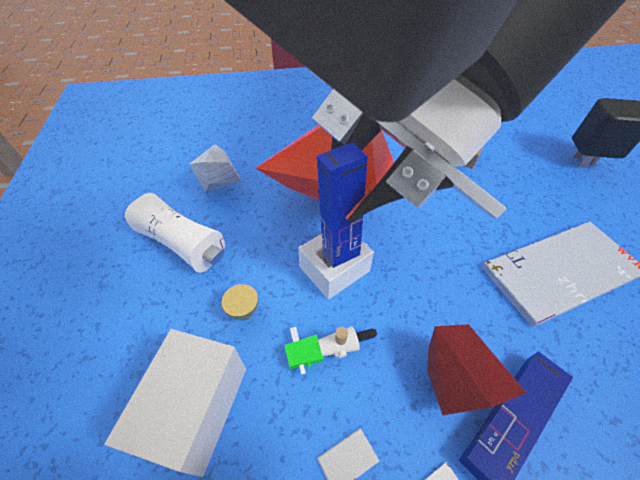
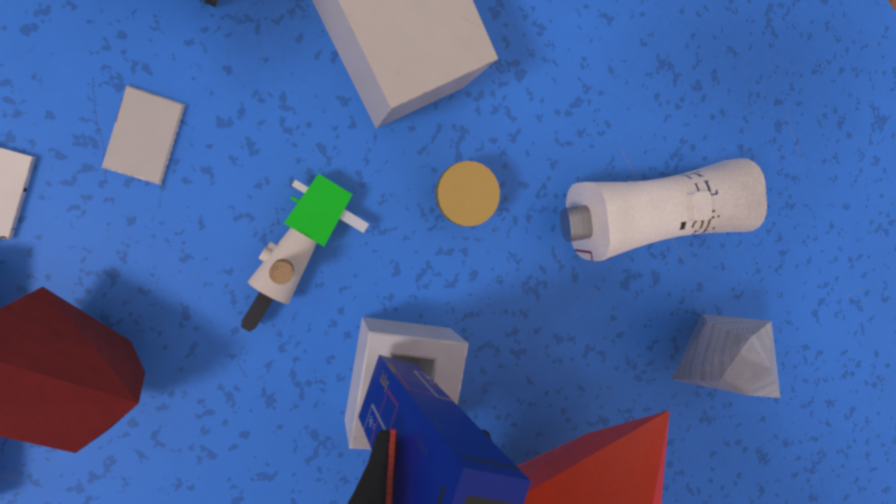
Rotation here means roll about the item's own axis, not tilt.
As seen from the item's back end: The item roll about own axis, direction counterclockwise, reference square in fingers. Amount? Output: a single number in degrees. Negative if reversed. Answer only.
-19
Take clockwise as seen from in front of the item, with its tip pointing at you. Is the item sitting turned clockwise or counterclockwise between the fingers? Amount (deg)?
19° counterclockwise
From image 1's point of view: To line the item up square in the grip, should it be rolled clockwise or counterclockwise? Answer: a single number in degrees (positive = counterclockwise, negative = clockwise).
19
